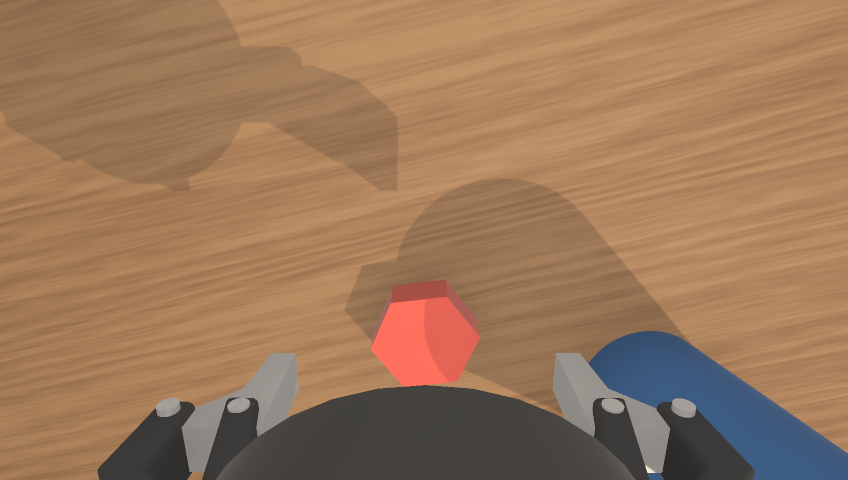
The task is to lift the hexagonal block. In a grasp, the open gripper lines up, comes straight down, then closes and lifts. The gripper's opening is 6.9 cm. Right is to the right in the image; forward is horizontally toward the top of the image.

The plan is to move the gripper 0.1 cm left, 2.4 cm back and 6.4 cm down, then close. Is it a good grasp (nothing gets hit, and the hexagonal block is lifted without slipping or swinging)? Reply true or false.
true
